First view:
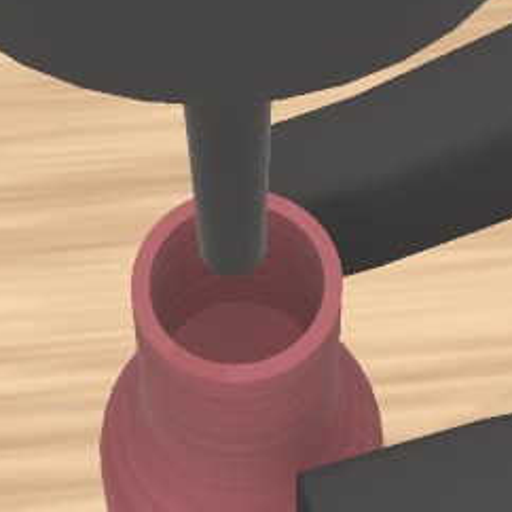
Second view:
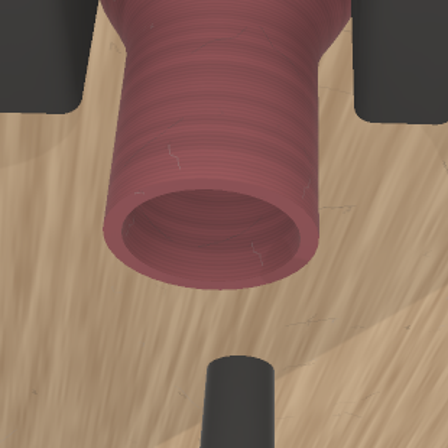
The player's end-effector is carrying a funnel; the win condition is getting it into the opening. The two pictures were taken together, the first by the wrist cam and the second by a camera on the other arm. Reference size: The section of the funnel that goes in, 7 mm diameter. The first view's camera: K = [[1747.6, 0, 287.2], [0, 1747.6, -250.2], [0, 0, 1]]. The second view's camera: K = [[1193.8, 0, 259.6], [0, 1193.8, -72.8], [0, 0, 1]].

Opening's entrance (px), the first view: [236, 281]
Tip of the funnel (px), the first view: [232, 247]
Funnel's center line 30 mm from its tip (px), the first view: [224, 30]
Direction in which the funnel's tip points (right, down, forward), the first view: [0.00, 0.72, 0.70]
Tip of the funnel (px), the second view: [240, 370]
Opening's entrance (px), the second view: [210, 237]
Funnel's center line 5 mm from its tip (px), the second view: [238, 431]
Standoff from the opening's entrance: 11.5 mm
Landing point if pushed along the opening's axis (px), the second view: [245, 245]
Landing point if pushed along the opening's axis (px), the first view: [234, 314]

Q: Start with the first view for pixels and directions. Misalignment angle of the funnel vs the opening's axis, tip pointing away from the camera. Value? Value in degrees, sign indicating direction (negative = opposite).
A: 0

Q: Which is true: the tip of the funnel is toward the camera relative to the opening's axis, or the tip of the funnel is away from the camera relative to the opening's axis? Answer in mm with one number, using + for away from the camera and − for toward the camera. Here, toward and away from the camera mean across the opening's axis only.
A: -3.2

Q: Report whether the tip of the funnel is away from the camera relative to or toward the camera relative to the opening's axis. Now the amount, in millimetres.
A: Toward, 3.2 mm
